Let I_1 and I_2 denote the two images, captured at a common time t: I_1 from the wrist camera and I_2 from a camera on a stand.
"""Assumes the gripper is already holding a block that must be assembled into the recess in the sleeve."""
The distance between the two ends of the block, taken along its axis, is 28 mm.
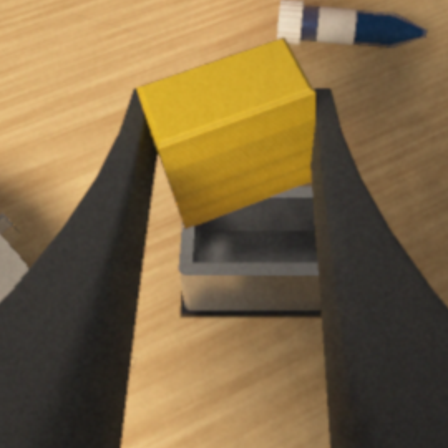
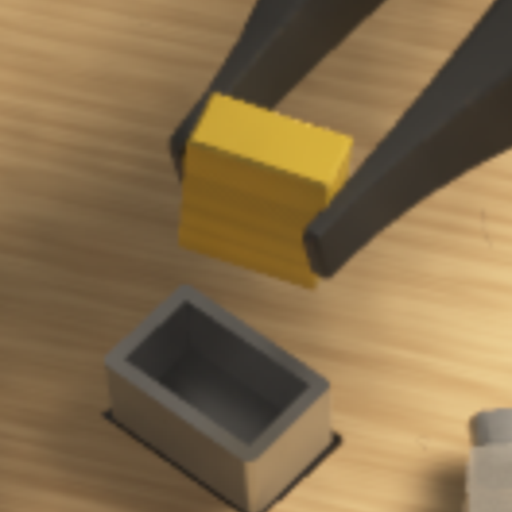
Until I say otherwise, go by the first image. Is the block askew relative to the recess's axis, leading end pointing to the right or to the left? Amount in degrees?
right, 3.7°
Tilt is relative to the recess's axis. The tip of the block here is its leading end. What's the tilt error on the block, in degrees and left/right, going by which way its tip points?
3.7° right
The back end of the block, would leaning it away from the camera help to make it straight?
Yes
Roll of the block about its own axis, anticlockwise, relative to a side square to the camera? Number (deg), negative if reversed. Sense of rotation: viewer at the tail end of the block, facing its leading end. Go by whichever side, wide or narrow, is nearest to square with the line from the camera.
12.0
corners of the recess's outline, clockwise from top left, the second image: [123, 359], [186, 299], [311, 385], [248, 446]
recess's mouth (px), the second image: [217, 372]
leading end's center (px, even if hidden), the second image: [258, 245]
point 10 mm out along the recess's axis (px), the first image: [260, 204]
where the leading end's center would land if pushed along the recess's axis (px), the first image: [242, 263]
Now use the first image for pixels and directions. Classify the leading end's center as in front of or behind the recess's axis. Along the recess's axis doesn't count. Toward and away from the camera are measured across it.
in front
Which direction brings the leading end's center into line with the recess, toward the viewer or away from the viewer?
away
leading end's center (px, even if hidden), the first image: [239, 178]
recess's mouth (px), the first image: [260, 228]
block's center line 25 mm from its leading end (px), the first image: [226, 100]
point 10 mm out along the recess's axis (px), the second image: [214, 339]
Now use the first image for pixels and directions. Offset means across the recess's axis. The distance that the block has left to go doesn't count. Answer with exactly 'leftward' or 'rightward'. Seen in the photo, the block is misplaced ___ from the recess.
leftward
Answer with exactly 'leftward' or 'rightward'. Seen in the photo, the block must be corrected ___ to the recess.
rightward
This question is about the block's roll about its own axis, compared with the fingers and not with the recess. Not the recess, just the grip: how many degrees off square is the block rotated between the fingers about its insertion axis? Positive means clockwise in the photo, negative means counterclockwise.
-21.1°
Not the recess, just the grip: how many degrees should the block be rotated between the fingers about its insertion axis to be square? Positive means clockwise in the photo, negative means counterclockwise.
21.1°
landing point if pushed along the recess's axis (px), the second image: [265, 353]
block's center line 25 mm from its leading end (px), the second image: [268, 151]
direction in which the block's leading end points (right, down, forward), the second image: [-0.07, 0.55, 0.83]
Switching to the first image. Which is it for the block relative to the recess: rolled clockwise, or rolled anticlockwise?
anticlockwise
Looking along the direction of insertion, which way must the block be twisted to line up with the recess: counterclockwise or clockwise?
clockwise
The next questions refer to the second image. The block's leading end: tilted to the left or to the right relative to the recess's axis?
left
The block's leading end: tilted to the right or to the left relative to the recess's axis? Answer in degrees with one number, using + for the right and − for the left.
-6.4
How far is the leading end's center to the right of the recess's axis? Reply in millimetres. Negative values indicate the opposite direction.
8.7
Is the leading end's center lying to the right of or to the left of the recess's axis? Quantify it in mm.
right, 8.7 mm
